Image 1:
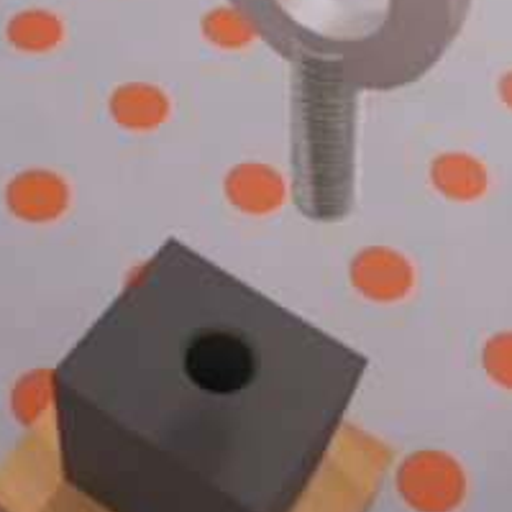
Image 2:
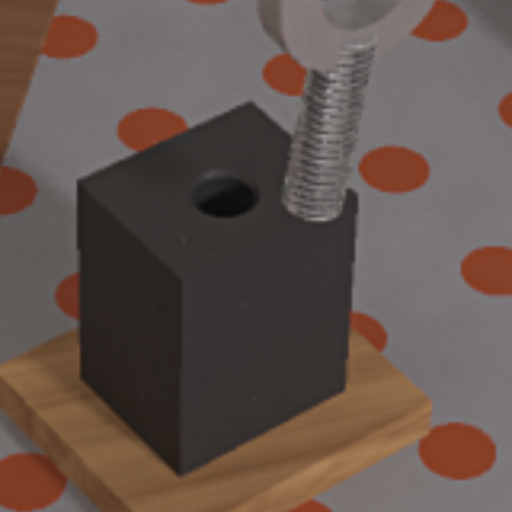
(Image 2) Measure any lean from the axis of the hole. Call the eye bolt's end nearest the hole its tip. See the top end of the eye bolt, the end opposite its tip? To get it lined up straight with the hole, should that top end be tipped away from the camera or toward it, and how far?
Toward the camera, 6 degrees.

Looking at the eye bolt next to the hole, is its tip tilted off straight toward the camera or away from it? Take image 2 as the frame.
Its tip is tilted off toward the camera.

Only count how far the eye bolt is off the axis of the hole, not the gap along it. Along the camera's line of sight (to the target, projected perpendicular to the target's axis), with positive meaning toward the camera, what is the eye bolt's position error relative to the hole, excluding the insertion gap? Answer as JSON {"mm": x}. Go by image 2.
{"mm": 19.2}

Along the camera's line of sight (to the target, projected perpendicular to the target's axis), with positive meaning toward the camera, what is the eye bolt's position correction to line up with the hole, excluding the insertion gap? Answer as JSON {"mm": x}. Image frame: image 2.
{"mm": -19.2}

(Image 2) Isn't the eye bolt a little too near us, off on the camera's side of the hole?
Yes

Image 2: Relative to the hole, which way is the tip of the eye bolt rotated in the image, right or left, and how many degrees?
Left, 7 degrees

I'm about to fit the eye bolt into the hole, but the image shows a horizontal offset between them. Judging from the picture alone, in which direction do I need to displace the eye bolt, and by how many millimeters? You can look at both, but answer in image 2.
Left, 14.4 mm.

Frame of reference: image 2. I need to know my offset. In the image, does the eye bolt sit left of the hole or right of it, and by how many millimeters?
Right of it, 14.4 mm

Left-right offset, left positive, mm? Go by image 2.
-14.4 mm
